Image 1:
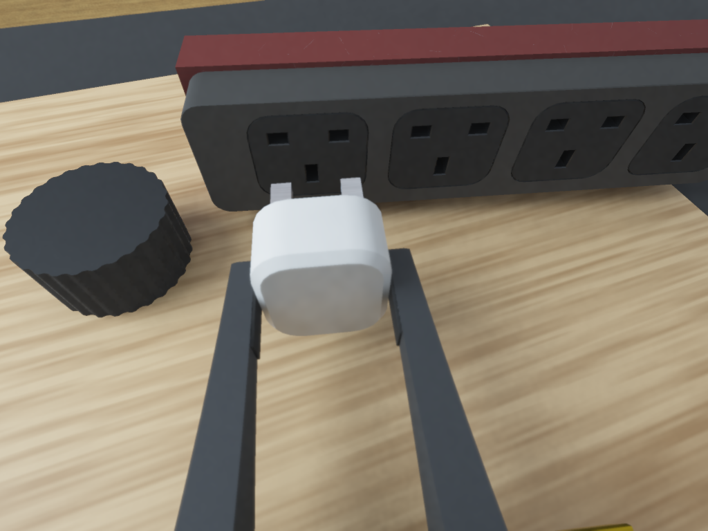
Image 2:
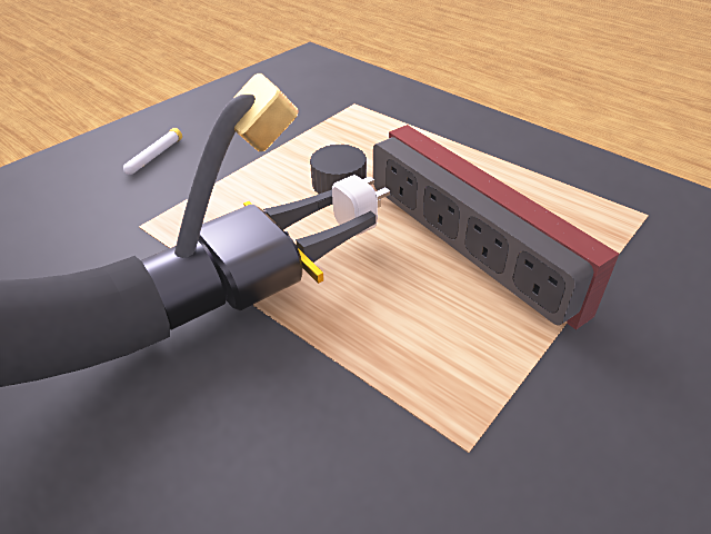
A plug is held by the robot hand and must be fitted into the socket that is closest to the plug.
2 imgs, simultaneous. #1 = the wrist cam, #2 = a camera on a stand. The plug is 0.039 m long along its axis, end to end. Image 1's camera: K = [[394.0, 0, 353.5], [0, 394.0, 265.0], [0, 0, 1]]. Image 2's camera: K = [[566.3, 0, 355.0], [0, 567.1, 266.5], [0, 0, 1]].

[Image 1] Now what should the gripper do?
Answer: Shift the plug 2 mm left and 1 mm to the far side. Then push it straight in.
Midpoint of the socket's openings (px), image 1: (310, 158)
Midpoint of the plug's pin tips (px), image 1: (318, 204)
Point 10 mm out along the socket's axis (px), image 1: (311, 176)
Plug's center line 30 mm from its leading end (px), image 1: (323, 278)
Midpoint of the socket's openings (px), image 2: (401, 184)
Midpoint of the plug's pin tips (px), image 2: (380, 194)
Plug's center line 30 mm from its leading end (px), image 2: (352, 207)
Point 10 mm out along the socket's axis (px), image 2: (392, 188)
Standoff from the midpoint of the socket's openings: 25 mm
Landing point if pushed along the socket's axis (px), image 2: (402, 184)
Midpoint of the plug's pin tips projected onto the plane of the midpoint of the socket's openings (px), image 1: (315, 155)
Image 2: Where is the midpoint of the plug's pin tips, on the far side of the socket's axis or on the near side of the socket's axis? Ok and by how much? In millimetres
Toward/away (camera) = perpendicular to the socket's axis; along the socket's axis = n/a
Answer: Near side, 2 mm
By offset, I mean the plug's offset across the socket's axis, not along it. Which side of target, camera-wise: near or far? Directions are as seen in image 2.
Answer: Near.
